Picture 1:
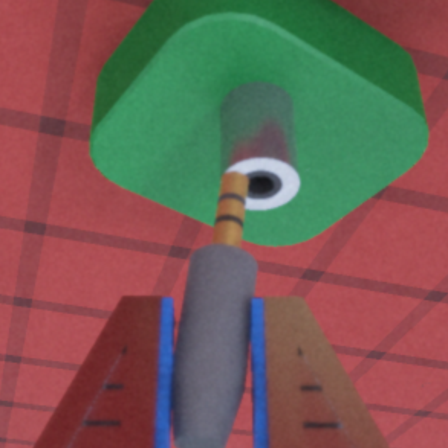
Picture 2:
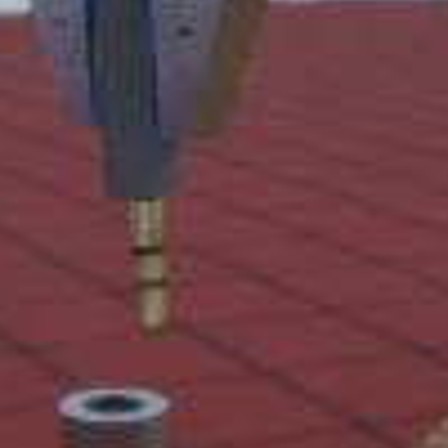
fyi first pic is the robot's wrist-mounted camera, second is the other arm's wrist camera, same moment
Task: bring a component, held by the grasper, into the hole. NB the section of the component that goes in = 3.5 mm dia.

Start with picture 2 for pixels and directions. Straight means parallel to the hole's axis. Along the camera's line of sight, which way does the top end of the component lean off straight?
Away from the camera
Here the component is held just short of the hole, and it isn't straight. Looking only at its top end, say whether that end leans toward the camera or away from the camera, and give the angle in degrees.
Away from the camera, 6°
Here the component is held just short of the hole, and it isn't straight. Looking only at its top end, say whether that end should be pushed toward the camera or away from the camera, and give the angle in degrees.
Toward the camera, 6°
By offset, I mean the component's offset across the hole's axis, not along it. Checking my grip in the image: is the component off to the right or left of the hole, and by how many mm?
Right, 4 mm
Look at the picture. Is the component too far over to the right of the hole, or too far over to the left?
right
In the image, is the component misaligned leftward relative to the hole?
No
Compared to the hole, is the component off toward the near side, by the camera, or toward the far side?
Toward the far side, 8 mm.
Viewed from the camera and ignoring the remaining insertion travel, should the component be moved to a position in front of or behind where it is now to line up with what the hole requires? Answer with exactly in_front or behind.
in_front
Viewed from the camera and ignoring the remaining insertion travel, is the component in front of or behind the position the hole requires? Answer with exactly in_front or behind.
behind
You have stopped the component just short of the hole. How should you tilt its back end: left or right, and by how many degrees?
Right, 3°
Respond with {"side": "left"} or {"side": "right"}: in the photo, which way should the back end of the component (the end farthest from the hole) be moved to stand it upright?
{"side": "right"}
